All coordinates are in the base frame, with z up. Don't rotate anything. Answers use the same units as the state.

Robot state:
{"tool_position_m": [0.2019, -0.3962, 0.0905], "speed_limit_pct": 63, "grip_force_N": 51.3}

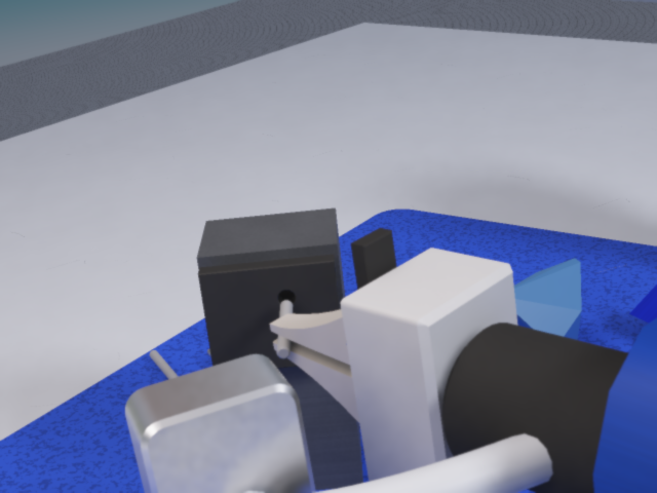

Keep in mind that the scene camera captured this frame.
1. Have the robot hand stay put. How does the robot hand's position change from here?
[0.0000, 0.0000, 0.0000]
